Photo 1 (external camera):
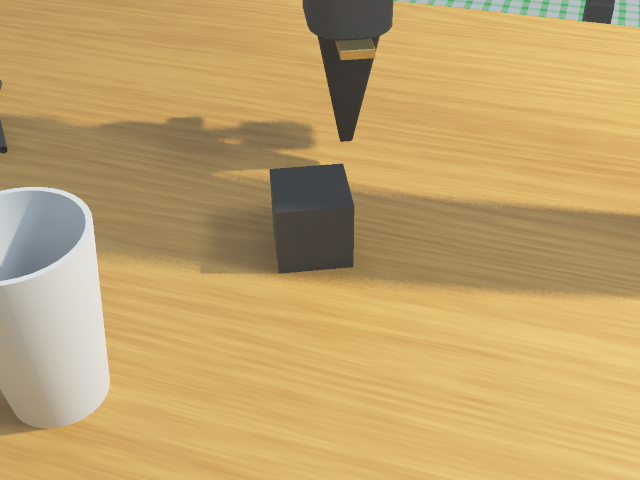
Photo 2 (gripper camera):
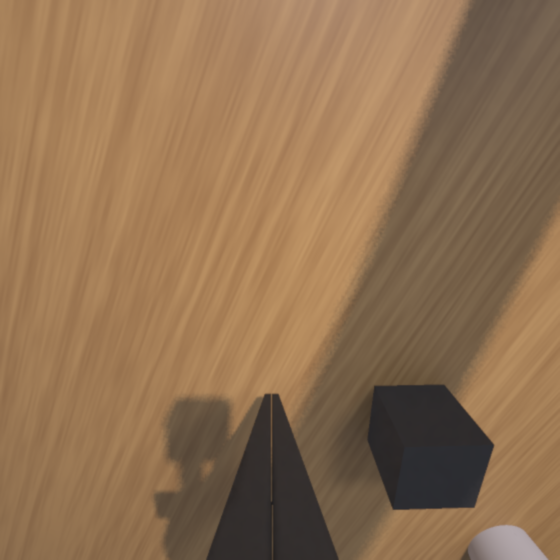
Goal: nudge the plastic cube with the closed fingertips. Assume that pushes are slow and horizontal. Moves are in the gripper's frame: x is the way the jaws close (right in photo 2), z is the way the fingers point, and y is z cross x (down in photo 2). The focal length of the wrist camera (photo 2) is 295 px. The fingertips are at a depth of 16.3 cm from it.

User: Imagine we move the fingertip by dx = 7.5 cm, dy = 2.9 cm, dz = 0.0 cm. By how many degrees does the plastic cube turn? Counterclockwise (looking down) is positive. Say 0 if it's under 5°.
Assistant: 0
